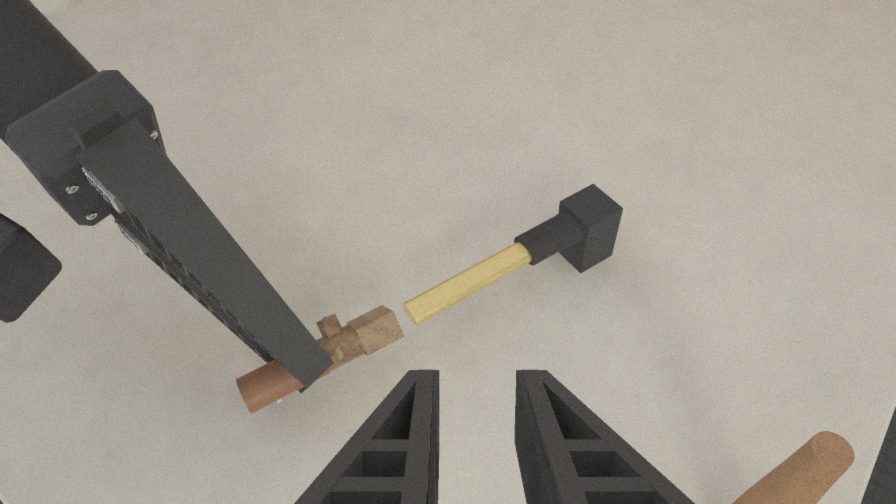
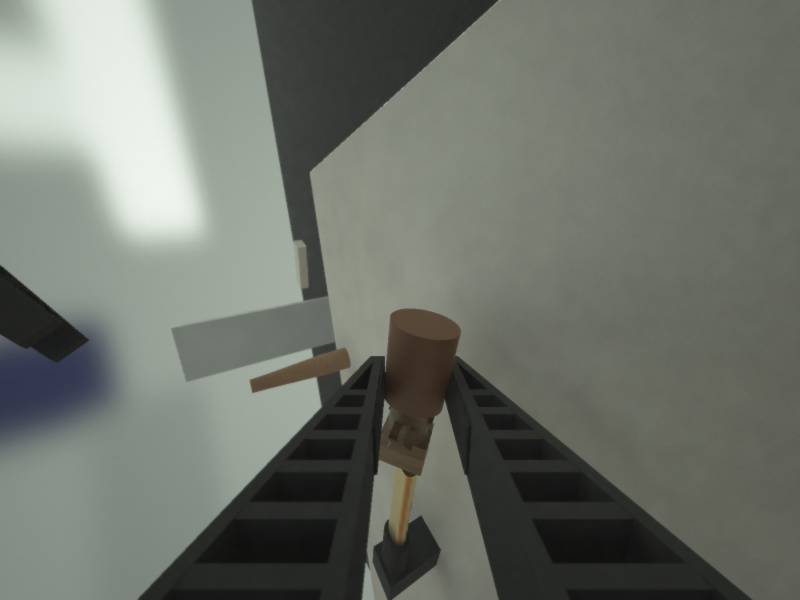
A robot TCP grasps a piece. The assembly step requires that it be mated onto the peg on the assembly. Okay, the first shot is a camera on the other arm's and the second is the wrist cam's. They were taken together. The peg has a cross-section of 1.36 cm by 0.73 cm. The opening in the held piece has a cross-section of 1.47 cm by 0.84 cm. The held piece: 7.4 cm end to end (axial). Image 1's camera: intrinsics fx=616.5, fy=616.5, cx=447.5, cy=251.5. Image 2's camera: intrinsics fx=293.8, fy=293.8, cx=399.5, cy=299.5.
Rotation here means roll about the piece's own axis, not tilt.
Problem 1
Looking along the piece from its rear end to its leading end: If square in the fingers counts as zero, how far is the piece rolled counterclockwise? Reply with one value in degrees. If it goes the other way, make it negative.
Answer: -19
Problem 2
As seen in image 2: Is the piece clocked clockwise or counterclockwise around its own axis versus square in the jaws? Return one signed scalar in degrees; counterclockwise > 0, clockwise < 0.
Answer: -19
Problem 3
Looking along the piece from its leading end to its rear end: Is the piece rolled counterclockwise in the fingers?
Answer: Yes
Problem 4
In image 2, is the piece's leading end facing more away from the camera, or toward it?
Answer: Away
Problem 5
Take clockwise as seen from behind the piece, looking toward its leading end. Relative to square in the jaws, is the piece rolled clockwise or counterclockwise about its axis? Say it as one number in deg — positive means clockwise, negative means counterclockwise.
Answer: +19
